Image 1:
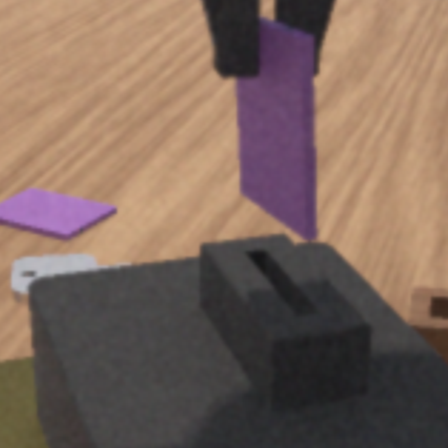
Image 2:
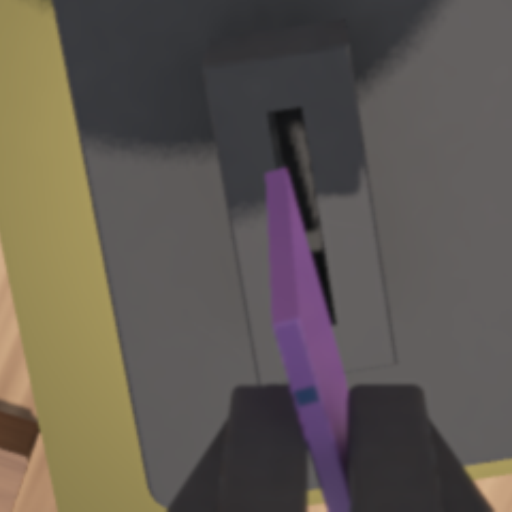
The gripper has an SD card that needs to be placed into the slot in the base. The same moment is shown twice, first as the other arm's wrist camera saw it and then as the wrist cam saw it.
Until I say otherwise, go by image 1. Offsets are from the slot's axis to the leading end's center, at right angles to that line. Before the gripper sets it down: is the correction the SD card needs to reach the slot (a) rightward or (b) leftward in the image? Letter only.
a

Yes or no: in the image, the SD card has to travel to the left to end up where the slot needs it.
No

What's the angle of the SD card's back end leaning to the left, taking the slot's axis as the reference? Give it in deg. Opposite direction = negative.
3

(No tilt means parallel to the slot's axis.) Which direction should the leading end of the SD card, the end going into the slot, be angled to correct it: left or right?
left

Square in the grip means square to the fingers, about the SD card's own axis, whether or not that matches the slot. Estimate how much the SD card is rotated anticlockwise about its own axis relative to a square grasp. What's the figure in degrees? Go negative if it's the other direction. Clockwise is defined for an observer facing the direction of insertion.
15

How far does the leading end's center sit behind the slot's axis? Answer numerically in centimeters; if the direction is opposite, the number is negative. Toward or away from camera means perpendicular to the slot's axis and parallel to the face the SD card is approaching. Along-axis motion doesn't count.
0.17

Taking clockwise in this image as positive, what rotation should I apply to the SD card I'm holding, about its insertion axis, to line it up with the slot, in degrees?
+6°

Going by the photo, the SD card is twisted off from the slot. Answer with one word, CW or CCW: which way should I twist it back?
CW

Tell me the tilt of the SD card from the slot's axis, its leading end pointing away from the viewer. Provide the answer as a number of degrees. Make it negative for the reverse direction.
-1
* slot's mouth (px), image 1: (280, 280)
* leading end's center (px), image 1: (277, 215)
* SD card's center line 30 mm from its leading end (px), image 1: (270, 34)
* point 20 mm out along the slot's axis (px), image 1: (282, 165)
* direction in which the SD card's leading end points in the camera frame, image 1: [0.07, 0.91, 0.41]
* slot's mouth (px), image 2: (302, 220)
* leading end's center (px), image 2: (306, 276)
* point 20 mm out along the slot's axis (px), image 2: (303, 299)
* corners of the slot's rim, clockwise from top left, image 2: (266, 111), (302, 106), (337, 325), (302, 330)
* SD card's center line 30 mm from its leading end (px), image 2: (324, 446)
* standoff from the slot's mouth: 1.07 cm
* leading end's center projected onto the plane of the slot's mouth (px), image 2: (305, 236)
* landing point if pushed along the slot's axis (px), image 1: (275, 276)

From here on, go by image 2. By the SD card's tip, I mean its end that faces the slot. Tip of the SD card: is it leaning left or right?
Left.
